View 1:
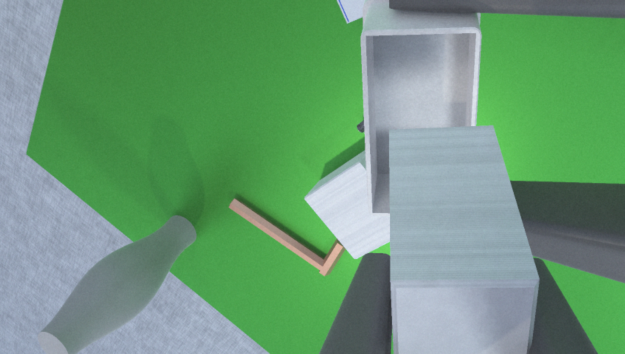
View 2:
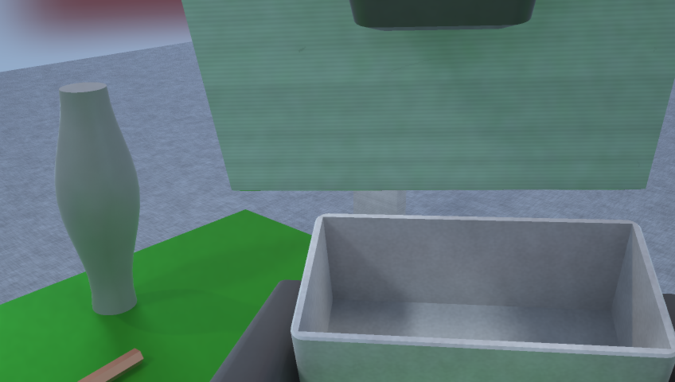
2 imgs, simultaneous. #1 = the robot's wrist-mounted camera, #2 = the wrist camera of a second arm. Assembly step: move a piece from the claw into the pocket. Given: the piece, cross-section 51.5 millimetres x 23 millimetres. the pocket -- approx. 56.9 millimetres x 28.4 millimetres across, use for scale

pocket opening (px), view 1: (419, 131)
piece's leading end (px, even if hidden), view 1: (439, 218)
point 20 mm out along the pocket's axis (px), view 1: (418, 167)
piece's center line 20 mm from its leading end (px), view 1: (445, 271)
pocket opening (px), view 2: (474, 274)
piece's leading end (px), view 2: (430, 139)
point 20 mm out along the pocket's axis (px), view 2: (480, 182)
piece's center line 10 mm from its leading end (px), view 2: (429, 78)
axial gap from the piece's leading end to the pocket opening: 31.4 mm
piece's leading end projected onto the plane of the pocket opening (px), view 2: (429, 295)
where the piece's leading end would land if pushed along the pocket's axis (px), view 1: (437, 154)

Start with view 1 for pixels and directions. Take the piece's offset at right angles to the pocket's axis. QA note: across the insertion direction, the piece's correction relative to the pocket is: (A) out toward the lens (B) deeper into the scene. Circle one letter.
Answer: A

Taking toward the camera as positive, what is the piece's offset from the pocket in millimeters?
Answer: -7.7 mm

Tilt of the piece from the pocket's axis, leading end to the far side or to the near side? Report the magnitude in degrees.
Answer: 1 degree to the near side

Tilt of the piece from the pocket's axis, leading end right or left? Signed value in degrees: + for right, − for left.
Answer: -3

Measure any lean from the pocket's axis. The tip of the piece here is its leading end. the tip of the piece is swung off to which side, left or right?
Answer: left

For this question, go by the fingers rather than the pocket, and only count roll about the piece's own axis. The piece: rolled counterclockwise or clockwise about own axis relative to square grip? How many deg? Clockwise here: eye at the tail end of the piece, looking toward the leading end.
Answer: 1 degree counterclockwise

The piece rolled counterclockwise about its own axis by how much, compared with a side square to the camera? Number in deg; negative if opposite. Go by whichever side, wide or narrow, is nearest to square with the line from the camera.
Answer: -6

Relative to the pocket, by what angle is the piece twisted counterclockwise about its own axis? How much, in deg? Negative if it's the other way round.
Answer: 1

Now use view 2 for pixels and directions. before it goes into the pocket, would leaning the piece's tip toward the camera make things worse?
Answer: no

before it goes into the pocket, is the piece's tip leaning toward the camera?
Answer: no
